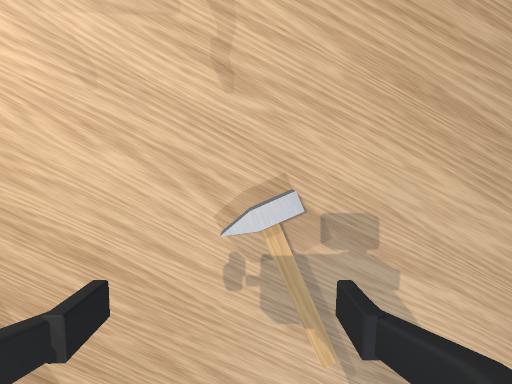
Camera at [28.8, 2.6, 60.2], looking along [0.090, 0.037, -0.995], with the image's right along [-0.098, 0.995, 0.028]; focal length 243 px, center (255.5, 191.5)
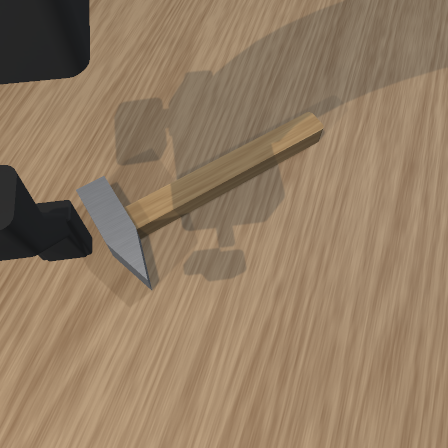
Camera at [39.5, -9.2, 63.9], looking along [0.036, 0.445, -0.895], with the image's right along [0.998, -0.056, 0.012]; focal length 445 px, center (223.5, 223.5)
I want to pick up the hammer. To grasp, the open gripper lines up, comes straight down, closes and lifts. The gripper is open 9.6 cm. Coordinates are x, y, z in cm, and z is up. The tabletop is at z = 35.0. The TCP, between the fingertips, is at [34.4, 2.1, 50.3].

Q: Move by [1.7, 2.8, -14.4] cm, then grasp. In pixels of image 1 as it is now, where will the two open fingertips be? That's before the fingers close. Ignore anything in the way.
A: [217, 241] and [311, 241]

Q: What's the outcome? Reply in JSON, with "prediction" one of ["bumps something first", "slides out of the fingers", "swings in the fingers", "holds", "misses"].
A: {"prediction": "holds"}

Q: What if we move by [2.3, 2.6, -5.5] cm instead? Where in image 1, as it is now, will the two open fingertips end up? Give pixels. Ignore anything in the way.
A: [196, 290] and [340, 289]

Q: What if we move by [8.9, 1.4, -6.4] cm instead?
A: [175, 371] and [308, 370]

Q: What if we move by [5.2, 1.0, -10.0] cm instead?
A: [186, 295] and [298, 295]

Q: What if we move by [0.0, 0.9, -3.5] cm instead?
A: [160, 267] and [328, 267]

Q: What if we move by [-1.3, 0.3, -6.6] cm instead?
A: [170, 230] and [309, 231]

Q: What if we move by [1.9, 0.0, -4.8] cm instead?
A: [152, 286] and [305, 286]

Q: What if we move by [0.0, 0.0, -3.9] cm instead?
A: [147, 263] and [312, 263]
